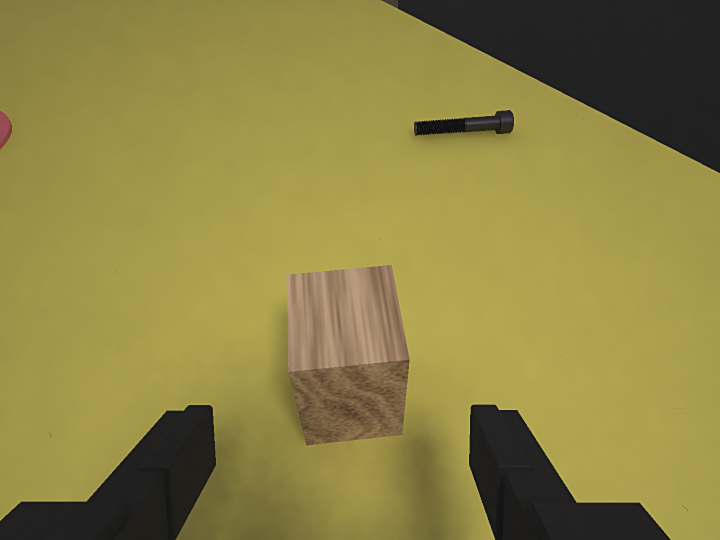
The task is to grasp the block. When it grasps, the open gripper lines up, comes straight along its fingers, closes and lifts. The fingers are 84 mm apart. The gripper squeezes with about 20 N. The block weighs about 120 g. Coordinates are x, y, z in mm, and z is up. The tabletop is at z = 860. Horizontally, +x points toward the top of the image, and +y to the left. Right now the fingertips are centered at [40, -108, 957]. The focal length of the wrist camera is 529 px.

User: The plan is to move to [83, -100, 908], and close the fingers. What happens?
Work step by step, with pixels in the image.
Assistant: Open fingertips: [239, 389] and [425, 389]
Their height above the table: 48 mm
Way in: clear.
The fingers overlap it by 16 mm from their tips.
Width at the pads: 49 mm
Once gripped, the pads press on it head-on.
Weight: about 120 g
Center of mass: [347, 358]
The pads can hold that.
Answer: It's held firmly, and lifts cleanly.

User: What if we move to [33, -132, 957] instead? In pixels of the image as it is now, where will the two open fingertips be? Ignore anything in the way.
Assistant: [287, 455] and [550, 455]

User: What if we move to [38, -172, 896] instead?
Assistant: [402, 500] and [606, 500]

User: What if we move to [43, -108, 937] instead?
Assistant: [229, 450] and [460, 450]

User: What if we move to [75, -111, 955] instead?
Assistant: [240, 348] and [464, 347]

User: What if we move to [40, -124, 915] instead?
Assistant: [280, 479] and [496, 479]

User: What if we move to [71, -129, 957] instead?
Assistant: [286, 354] and [515, 353]

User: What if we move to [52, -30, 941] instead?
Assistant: [21, 423] and [246, 422]

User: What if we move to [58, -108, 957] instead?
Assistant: [223, 387] and [462, 387]
